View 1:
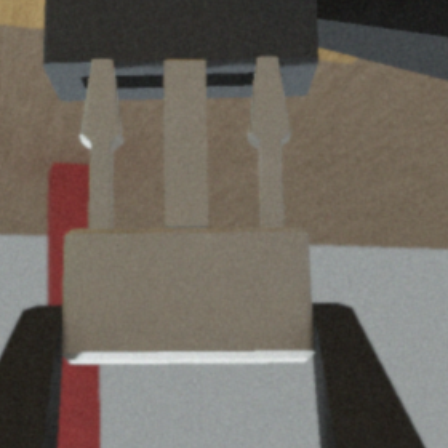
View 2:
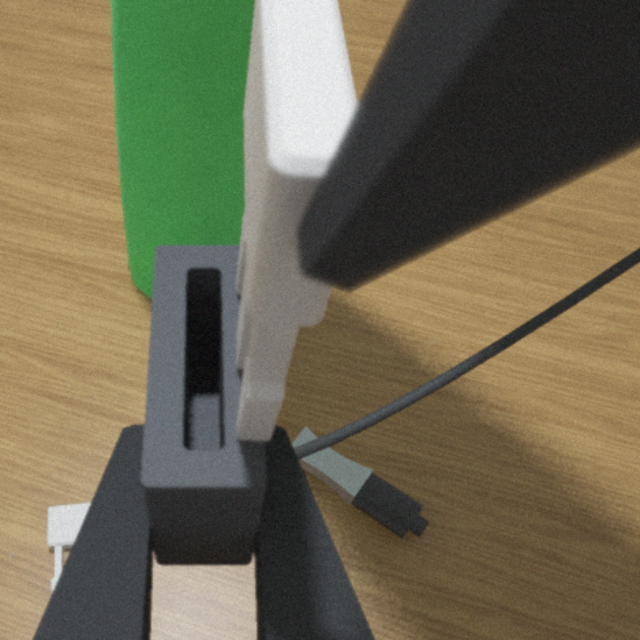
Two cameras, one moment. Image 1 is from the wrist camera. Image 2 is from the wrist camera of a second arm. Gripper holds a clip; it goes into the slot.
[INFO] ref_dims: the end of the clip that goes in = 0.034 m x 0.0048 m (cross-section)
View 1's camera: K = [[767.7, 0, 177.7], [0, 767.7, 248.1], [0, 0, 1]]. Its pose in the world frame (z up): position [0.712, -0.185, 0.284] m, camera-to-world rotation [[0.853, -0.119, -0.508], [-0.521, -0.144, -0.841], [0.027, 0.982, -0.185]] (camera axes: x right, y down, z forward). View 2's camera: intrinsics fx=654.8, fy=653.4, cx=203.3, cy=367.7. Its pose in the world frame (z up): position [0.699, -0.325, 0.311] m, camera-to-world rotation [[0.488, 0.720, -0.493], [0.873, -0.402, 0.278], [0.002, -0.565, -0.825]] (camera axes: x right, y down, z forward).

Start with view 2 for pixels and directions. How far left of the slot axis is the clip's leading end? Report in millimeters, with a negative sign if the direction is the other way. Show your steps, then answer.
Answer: Leading end at (251, 353), slot at (203, 349)
Gap along the axis ≈ 0.3 mm
Pushed straight in, it lands at (251, 354)
Its miss has a component of 48.2 px right
Scale that way ≈ 6.49 px/mm
Offset = 48.2 / 6.49 = 7.4 mm
=> -7.4
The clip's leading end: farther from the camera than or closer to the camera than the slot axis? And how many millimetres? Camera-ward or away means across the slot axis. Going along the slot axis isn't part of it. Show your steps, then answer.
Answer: View 2: leading end at (251, 353), slot at (203, 349)
View 1: leading end at (184, 64), slot at (181, 80)
Let g be the gap along the axis, d the offset away from view 2's camera, and s the offset to the right in view 2
s ≈ 7.4 mm
In view 2 it looks -0.5 mm out along the axis: 0.6 g + 0.8 d - 0.05 s = -0.5
In view 1 it looks -2.6 mm out along the axis: 0.92 g - 0.01 d - 0.39 s = -2.6
Solving: g = 0.3 mm, d = -0.4 mm
=> Closer, 0.4 mm
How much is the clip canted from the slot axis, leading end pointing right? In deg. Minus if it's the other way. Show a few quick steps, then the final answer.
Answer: Leading end at (251, 353)
30 mm back along its center line: (278, 198)
If it were straight, that would be at (267, 198)
The difference has a component of 11.2 px right
At about 8.63 px/mm, that's 11.2 / 8.63 = 1.3 mm
Its back end leans asin(1.3 / 30) = 2° that way, so its leading end points left
=> -2
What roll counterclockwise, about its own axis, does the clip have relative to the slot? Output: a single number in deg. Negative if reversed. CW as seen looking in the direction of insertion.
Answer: -1
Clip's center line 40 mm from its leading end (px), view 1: (187, 301)
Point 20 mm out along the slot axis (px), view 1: (182, 190)
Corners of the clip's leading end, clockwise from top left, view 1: (91, 59), (278, 56), (275, 69), (94, 72)
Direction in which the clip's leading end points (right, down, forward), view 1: [-0.01, -0.97, 0.23]
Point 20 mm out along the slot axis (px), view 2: (203, 256)
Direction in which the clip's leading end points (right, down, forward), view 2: [-0.04, 0.58, 0.81]
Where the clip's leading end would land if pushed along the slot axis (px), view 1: (184, 63)
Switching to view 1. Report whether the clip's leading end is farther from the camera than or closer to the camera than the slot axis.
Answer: Closer
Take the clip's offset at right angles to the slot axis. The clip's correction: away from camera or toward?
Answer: Away from the camera.
